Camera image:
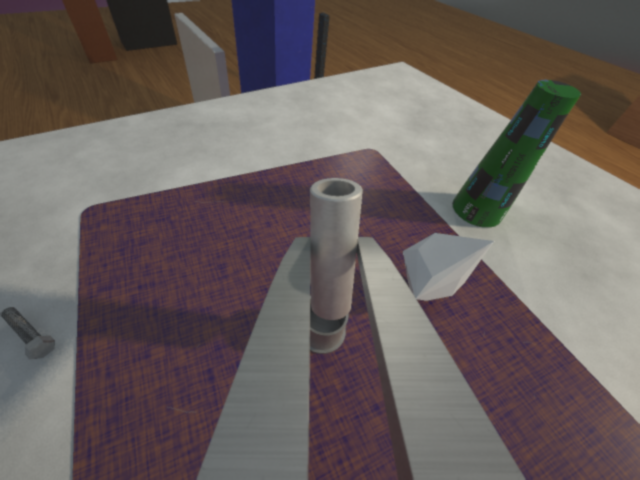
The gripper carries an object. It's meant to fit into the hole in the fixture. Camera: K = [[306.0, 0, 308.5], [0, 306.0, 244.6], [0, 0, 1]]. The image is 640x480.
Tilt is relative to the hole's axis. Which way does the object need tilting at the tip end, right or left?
Left
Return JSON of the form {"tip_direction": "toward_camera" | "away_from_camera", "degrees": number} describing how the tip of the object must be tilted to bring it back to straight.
{"tip_direction": "away_from_camera", "degrees": 14}
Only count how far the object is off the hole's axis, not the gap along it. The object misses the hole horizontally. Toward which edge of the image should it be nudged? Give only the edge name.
left
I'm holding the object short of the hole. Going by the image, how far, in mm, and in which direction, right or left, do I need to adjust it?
2 mm, left
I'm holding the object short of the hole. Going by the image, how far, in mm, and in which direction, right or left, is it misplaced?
2 mm, right
